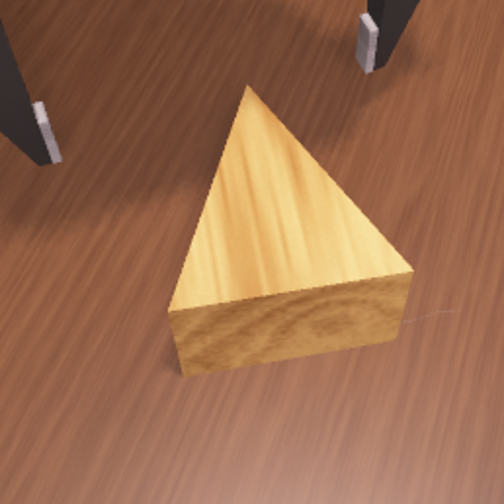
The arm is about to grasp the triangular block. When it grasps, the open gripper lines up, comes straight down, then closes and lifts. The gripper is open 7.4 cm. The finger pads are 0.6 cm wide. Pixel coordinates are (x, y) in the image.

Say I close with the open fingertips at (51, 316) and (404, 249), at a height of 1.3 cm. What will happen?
It's held firmly, and lifts cleanly.
